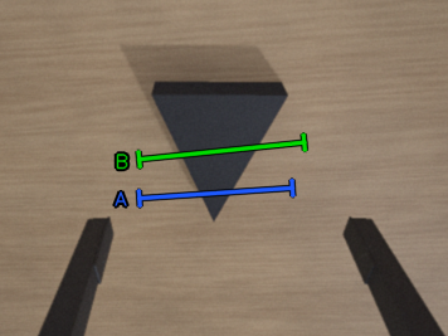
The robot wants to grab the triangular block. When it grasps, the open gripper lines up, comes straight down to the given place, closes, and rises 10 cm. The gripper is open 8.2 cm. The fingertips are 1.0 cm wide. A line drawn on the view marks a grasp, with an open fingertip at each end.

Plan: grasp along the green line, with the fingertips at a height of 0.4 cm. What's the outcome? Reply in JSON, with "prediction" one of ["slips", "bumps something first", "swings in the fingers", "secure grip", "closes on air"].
{"prediction": "secure grip"}
